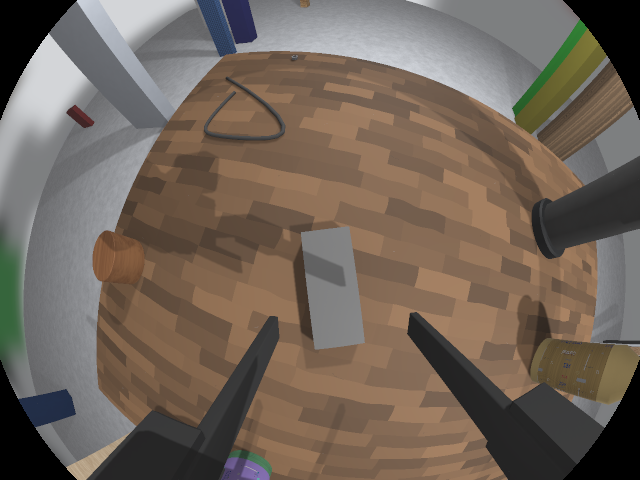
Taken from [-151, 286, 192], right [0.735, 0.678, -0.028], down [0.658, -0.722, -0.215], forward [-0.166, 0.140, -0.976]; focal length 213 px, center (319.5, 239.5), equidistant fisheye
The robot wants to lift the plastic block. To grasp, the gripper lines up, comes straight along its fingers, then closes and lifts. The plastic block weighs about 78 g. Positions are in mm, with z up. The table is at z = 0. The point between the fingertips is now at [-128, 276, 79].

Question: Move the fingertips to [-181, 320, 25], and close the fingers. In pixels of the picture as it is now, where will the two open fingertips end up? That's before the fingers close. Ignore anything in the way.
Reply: [284, 230] and [369, 229]

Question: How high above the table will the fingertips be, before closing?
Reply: 25 mm

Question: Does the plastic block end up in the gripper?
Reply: No
